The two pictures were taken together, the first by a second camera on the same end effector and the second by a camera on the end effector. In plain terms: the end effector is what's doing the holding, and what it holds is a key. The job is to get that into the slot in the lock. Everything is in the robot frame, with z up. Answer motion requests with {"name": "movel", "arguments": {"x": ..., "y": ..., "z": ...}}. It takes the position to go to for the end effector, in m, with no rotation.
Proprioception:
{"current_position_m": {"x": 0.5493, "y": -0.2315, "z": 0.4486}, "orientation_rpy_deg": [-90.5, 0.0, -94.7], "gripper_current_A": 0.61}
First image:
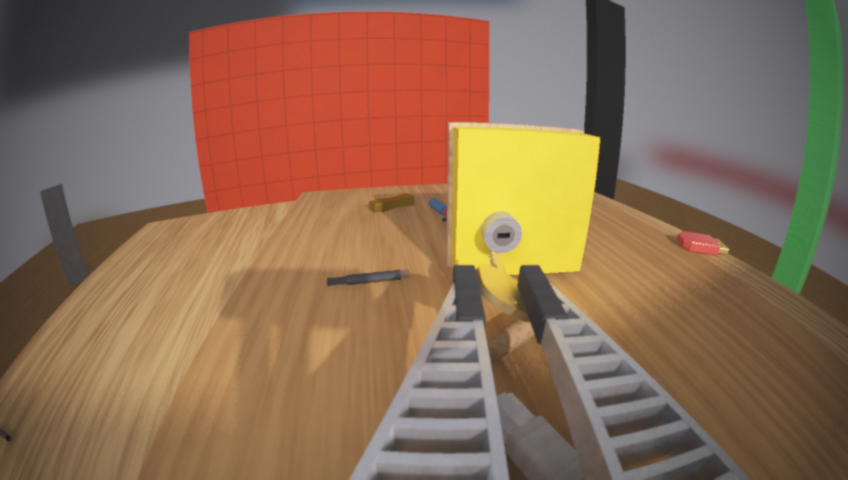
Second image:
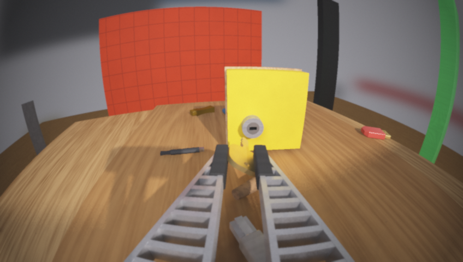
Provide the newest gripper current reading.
0.61 A
